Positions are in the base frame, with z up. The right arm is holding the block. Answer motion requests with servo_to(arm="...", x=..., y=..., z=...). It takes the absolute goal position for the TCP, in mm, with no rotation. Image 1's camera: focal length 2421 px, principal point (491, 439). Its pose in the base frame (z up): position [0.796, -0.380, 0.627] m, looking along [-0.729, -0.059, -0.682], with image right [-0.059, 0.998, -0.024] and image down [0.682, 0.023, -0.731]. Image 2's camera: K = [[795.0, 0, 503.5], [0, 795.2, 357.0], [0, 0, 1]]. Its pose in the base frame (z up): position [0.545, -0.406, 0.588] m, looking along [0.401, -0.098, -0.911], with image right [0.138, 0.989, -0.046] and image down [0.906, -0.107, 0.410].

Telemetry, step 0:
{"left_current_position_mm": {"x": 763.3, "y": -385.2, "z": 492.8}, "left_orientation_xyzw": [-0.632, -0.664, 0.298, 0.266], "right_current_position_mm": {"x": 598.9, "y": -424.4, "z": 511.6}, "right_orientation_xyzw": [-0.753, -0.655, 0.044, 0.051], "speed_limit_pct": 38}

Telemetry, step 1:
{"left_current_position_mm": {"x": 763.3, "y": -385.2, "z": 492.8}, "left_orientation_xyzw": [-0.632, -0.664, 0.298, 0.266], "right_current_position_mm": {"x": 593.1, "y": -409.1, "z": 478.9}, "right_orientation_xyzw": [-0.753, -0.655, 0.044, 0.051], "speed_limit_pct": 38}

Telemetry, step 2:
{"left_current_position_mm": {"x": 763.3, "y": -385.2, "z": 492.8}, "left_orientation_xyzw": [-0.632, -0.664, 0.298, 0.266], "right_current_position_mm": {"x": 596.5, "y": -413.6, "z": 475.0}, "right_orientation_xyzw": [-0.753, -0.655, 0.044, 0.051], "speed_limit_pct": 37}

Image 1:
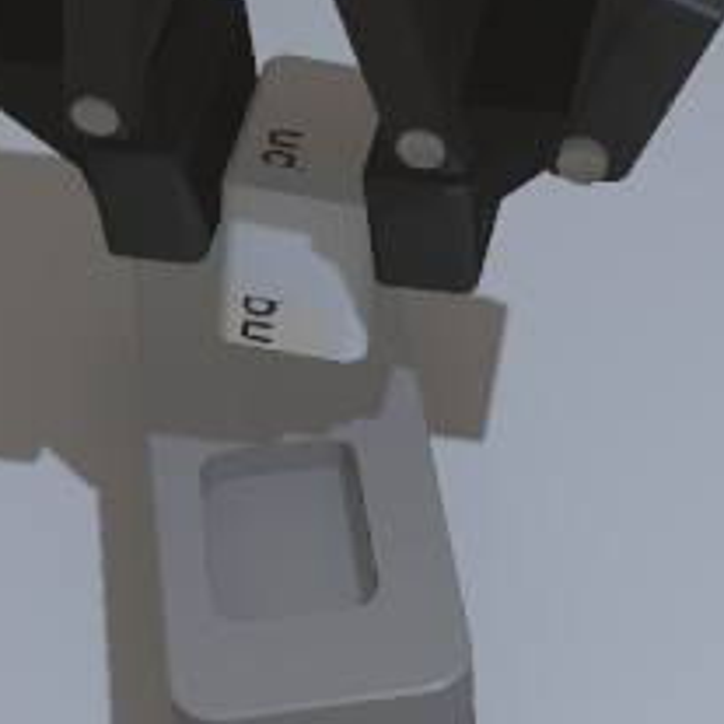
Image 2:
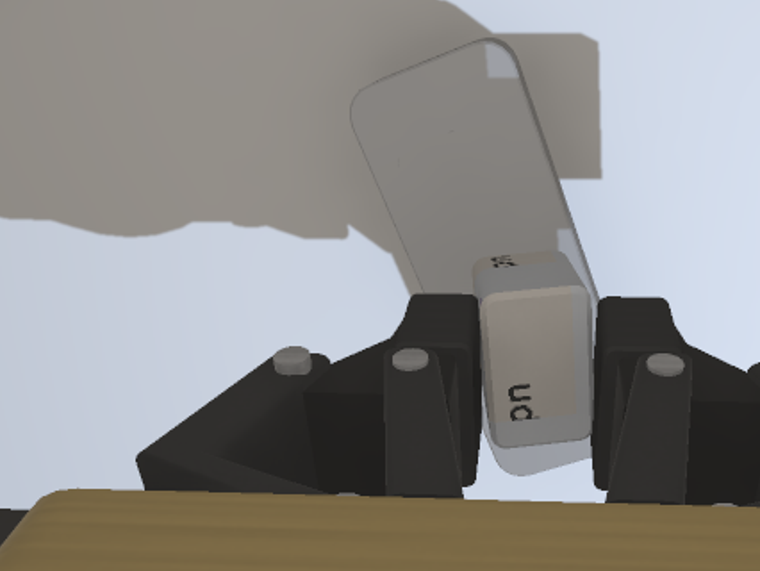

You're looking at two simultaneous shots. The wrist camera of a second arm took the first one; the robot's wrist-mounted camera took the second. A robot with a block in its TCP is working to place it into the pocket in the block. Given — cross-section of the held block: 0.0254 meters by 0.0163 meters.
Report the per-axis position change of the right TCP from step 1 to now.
{"x": 3.4, "y": -4.5, "z": -3.9}
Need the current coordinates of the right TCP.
{"x": 596.5, "y": -413.6, "z": 475.0}
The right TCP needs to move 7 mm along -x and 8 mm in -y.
servo_to(arm="right", x=589.5, y=-421.6, z=475.0)
